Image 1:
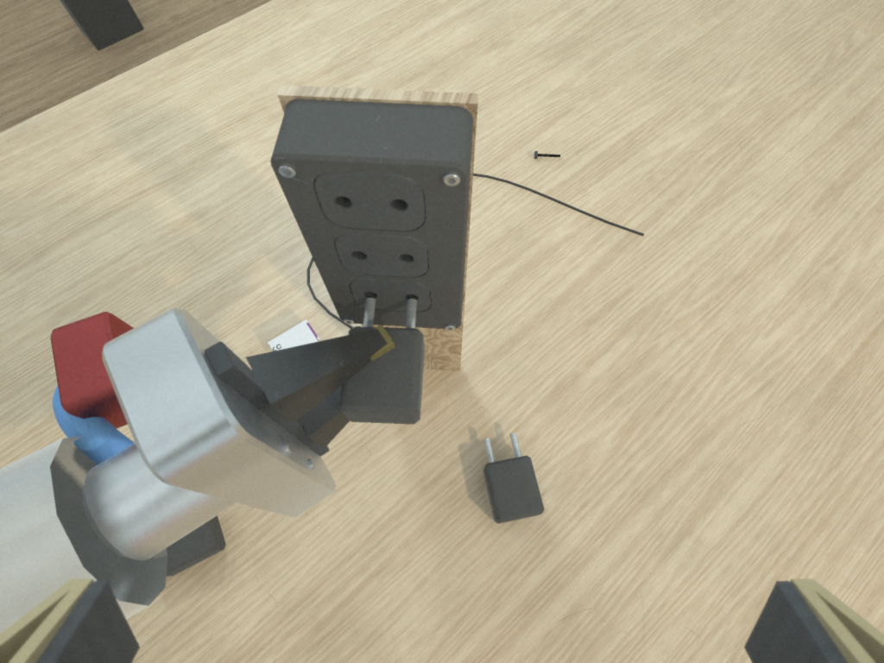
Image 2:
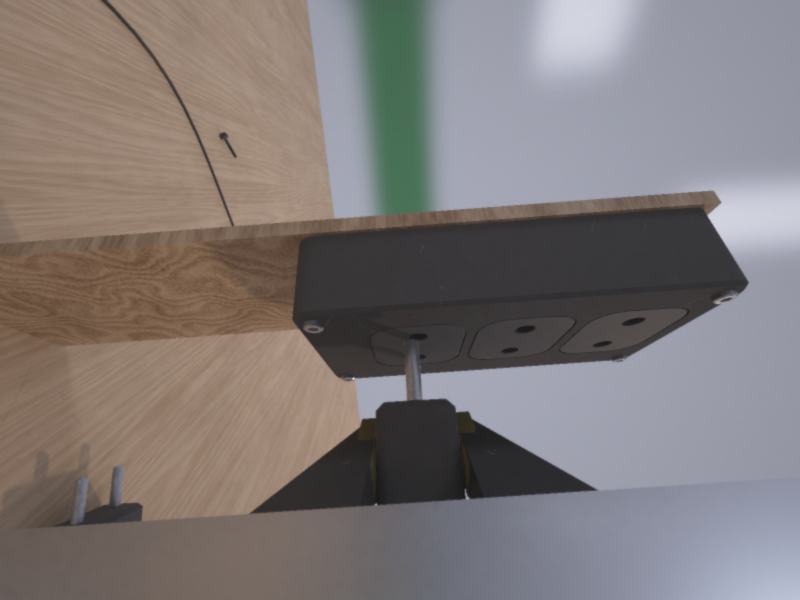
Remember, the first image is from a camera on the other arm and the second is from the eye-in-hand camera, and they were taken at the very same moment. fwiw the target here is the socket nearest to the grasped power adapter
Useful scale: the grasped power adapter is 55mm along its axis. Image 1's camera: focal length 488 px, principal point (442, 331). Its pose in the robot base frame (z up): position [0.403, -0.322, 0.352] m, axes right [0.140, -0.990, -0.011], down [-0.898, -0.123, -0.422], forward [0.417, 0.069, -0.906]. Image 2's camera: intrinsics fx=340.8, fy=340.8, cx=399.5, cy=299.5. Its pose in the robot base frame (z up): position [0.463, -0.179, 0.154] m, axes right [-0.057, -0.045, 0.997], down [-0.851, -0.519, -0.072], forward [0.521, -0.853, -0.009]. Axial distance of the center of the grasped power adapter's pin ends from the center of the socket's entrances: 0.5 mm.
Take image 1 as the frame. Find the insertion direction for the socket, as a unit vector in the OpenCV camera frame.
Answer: [0.07, -0.90, 0.42]

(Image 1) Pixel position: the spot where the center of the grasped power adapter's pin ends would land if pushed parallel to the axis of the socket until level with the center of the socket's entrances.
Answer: (391, 298)

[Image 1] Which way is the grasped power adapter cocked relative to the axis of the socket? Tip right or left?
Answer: Left

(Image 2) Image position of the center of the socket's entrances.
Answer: (417, 348)

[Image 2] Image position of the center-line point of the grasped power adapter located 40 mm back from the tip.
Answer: (420, 492)

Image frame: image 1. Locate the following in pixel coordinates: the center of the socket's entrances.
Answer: (391, 296)

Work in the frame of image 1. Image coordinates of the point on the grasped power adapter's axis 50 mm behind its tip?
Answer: (381, 405)

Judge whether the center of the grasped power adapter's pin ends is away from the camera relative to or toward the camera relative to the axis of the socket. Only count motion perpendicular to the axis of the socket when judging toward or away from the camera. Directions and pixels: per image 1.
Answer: Away

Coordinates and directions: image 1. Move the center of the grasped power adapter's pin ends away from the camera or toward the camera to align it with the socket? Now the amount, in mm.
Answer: Toward, 1.9 mm

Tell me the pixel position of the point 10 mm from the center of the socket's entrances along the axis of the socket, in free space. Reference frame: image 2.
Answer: (420, 378)

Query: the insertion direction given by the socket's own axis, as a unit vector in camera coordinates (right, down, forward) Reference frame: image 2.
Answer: [-0.06, -0.88, 0.46]

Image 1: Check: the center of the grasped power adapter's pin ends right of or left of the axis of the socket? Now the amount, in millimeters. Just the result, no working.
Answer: Right, 0.4 mm

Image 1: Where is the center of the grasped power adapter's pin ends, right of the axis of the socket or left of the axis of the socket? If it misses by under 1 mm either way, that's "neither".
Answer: neither

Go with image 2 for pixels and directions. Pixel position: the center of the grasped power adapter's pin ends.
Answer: (411, 350)

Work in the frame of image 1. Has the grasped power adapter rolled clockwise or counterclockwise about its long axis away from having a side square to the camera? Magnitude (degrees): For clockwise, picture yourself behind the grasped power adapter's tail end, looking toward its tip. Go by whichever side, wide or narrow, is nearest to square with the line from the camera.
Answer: Counterclockwise, 9.2°

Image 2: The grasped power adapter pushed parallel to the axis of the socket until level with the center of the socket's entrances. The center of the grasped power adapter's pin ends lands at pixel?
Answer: (411, 348)

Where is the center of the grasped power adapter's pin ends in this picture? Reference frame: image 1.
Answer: (391, 299)
